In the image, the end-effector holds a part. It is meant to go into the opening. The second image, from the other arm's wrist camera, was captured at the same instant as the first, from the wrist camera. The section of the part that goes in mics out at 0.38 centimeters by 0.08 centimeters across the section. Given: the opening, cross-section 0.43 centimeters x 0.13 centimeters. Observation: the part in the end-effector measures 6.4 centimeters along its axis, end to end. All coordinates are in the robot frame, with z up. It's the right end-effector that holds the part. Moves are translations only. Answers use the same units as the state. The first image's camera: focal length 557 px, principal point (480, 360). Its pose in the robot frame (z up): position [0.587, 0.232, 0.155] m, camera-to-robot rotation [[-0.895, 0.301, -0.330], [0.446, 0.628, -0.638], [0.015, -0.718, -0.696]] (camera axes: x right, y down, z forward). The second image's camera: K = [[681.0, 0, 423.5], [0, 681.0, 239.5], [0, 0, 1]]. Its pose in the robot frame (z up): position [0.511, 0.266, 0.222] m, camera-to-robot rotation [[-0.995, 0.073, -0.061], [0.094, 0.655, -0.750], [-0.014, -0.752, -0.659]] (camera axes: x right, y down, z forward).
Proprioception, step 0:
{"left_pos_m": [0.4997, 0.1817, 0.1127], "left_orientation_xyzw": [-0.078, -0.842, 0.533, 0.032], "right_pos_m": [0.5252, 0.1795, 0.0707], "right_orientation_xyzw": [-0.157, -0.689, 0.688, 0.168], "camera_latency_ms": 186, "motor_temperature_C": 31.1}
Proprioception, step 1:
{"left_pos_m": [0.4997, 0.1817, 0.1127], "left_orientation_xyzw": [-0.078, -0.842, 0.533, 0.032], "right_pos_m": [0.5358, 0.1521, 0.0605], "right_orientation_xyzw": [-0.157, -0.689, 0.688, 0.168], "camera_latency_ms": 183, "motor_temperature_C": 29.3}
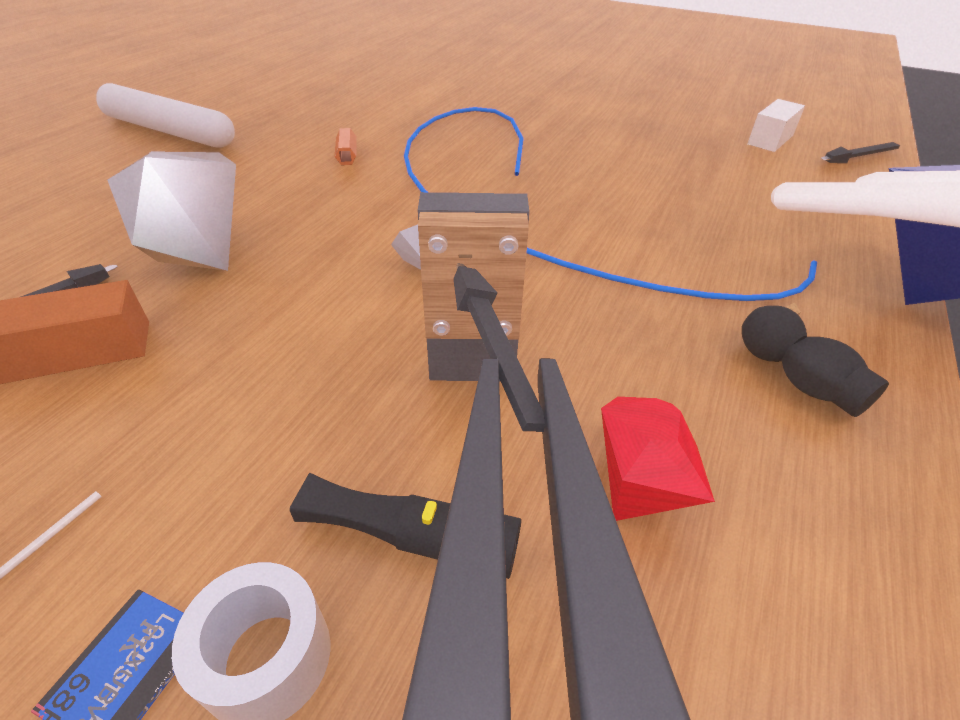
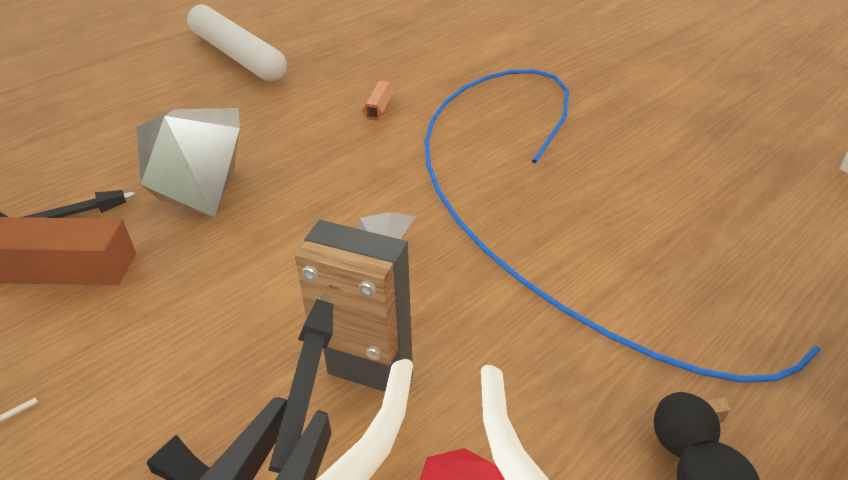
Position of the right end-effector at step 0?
[0.5252, 0.1795, 0.0707]

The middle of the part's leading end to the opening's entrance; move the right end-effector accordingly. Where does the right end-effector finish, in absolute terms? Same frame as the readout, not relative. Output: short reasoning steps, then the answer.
Now at [0.5358, 0.1521, 0.0605]
Move by [-0.0028, -0.0021, 0.0005]
x: 0.5358 - 0.0028 = 0.5330
y: 0.1521 - 0.0021 = 0.1500
z: 0.0605 + 0.0005 = 0.0610
=> [0.5330, 0.1500, 0.0610]
